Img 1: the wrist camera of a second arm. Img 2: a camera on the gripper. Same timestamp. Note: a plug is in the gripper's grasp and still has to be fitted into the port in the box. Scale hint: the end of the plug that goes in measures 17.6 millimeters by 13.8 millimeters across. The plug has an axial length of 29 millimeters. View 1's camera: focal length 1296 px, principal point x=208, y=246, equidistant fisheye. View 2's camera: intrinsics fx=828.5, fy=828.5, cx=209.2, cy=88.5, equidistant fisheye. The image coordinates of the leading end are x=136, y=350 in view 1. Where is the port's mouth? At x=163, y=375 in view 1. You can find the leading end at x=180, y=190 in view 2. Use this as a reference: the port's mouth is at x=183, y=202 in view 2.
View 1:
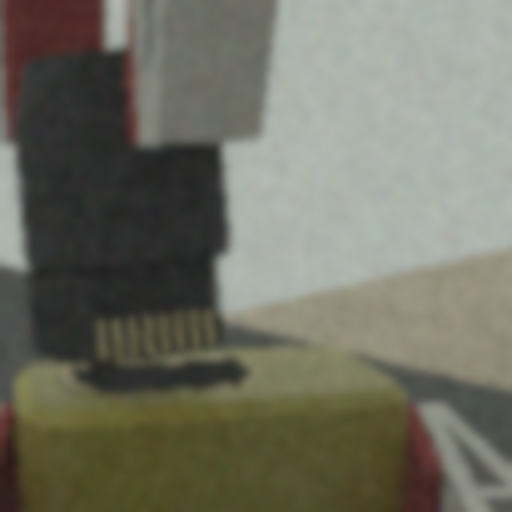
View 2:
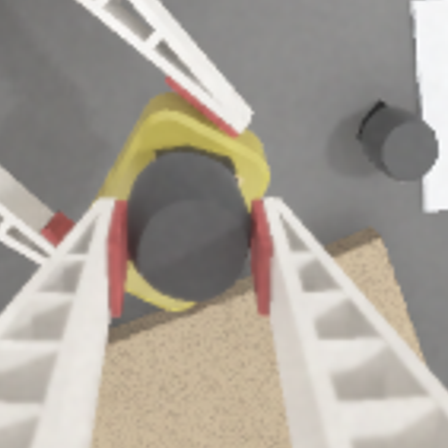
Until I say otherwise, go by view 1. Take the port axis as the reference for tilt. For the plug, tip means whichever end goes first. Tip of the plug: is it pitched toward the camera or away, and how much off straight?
Toward, 3°
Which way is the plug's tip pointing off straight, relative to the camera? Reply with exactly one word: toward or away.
toward
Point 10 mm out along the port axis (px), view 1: x=160, y=278
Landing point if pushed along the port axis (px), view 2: x=180, y=184
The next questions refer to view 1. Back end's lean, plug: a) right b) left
b
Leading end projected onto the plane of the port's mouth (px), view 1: x=137, y=382
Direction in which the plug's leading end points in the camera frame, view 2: [-0.10, -0.21, 0.97]
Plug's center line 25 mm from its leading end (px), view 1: x=113, y=97
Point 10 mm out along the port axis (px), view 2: x=183, y=222
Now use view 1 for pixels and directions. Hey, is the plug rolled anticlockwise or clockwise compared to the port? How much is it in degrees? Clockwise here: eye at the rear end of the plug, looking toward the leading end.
Anticlockwise, 11°
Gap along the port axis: 3.2 mm
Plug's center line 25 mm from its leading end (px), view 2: x=190, y=242
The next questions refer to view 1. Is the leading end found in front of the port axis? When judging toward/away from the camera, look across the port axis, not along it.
Yes
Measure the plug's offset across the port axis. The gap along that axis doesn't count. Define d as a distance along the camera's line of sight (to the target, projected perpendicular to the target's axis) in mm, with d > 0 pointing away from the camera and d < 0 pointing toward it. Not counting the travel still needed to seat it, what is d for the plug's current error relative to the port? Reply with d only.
-2.5
